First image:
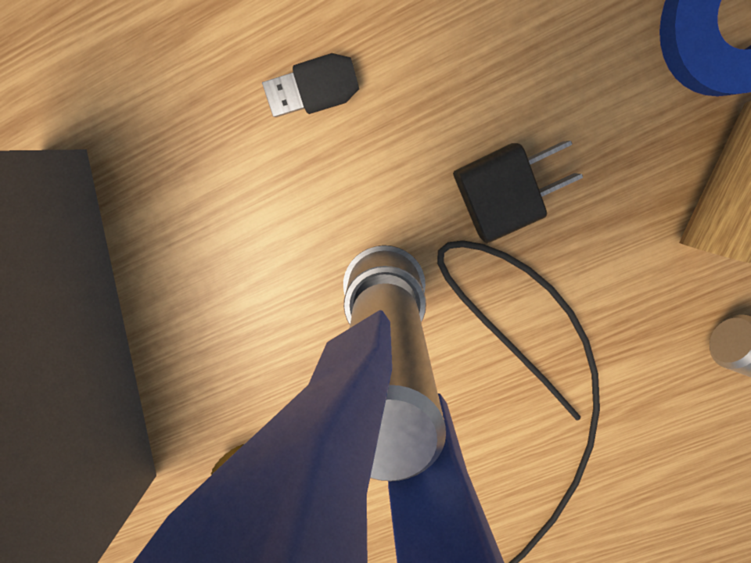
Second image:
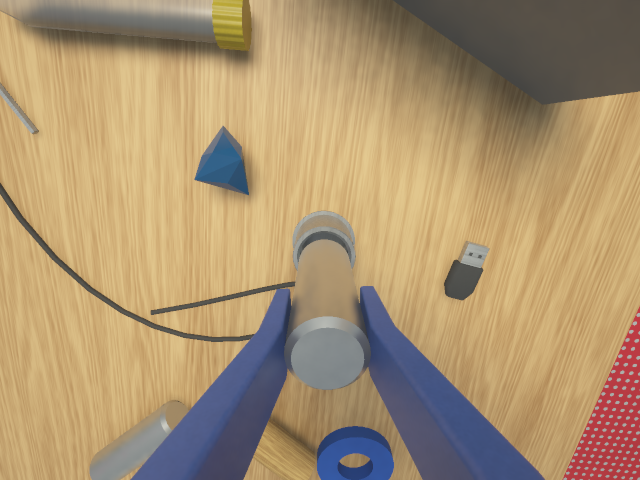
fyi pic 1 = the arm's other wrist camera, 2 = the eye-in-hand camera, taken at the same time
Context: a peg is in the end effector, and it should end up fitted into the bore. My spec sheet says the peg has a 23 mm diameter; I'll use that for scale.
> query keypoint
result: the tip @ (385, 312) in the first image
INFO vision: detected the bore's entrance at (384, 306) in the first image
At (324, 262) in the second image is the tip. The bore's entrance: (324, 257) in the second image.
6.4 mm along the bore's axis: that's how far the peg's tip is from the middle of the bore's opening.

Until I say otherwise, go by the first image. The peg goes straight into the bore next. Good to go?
Yes. It's lined up and straight, so guide it straight in.
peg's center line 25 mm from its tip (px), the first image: (386, 344)
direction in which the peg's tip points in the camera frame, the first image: [0.00, -0.30, 0.95]
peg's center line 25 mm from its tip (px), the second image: (325, 285)
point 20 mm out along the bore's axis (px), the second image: (324, 273)
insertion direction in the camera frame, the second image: [0.00, -0.30, 0.95]
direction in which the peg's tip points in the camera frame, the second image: [0.00, -0.30, 0.95]
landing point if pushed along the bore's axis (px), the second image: (324, 257)
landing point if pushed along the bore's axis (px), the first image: (385, 306)
